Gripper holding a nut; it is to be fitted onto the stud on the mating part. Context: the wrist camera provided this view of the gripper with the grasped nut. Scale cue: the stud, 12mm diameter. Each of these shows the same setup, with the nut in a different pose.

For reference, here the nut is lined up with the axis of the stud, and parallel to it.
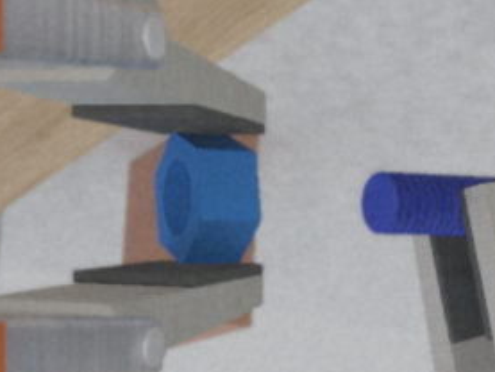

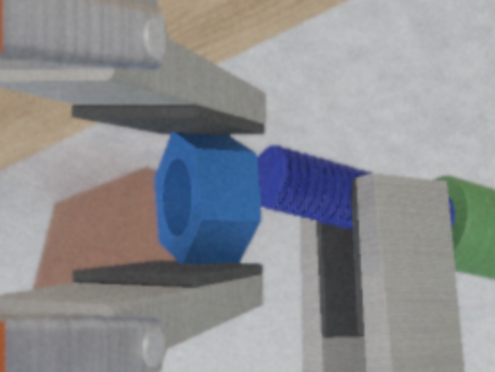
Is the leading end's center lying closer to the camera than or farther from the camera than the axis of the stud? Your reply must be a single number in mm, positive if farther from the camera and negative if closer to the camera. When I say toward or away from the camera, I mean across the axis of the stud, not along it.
-8.0
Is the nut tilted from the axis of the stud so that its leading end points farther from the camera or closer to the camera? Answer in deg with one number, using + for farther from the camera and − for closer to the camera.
-3
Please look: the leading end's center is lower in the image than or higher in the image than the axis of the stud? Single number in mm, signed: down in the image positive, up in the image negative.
5.2
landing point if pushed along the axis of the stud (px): (281, 210)
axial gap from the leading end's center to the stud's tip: 9.3 mm

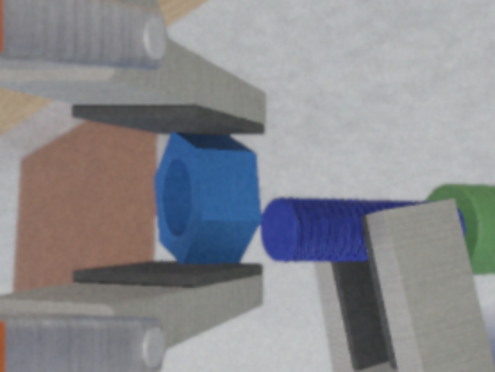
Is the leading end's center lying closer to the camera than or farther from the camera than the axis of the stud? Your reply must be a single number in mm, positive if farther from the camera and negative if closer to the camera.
-3.6
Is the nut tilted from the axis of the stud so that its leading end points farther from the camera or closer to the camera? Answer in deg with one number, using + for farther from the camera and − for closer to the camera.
-6
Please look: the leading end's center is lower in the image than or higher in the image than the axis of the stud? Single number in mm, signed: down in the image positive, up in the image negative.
-5.2
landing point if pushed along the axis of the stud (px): (287, 200)
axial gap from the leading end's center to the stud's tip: 10.5 mm

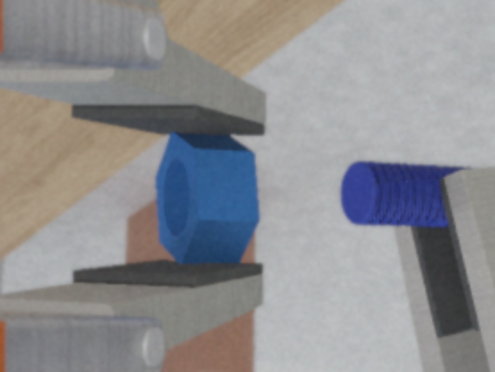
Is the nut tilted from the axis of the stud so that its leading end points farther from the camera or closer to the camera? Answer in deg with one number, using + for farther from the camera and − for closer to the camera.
-2
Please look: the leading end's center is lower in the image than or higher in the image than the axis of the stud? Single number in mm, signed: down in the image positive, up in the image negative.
1.7
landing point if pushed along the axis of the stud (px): (355, 202)
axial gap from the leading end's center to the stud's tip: 23.7 mm

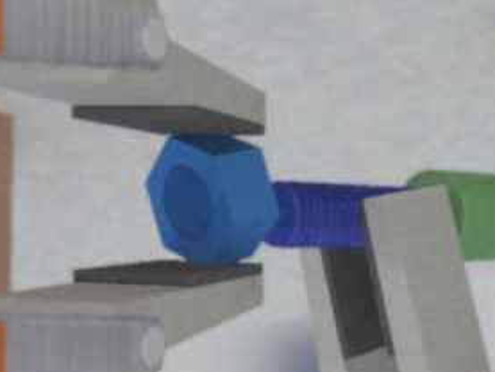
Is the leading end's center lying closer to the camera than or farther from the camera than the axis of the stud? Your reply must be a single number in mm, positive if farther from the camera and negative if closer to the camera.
2.8
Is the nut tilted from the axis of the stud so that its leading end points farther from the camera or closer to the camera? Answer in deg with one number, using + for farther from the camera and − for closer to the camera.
2
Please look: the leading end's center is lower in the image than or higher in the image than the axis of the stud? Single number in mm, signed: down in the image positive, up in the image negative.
-3.4
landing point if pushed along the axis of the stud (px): (264, 194)
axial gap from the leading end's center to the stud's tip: 6.4 mm

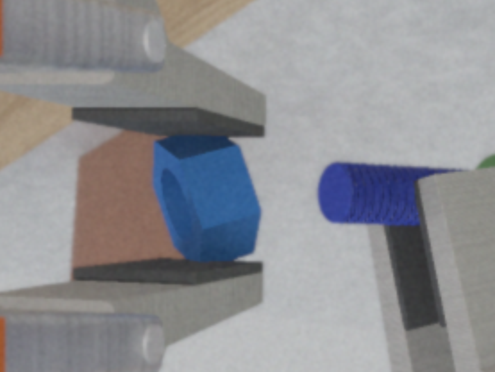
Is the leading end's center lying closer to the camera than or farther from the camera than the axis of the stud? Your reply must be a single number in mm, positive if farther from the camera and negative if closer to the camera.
-6.7
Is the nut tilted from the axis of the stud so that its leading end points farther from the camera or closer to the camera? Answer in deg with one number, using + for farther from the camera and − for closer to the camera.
-7
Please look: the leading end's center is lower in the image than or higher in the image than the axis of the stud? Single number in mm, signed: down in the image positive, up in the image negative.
0.1
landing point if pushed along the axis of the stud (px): (353, 193)
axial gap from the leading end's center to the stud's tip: 24.1 mm

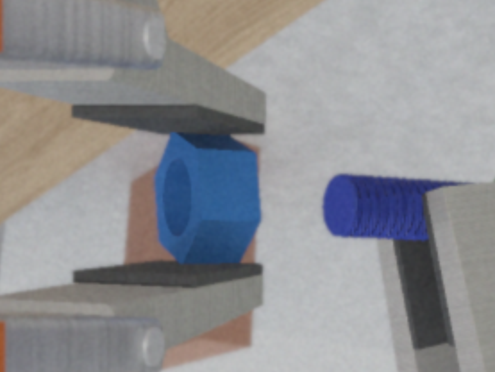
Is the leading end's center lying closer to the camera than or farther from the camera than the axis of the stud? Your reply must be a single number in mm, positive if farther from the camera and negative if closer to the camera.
-2.1
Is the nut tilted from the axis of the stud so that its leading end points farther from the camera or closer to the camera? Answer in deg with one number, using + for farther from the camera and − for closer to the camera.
0
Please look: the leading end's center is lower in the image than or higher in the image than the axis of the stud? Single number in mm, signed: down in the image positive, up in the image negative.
-0.3
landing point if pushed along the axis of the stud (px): (343, 204)
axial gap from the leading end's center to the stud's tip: 21.0 mm

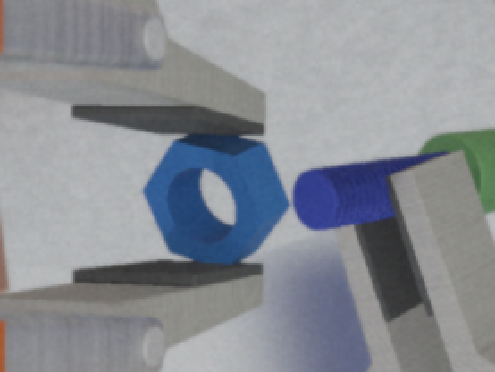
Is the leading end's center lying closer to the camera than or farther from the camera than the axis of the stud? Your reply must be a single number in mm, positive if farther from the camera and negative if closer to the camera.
-0.5
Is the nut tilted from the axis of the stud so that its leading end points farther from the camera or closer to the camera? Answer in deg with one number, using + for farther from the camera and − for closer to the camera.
17
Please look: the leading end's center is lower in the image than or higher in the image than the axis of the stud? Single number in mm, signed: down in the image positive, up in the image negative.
-4.0
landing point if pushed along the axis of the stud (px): (310, 178)
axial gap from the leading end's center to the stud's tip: 18.7 mm
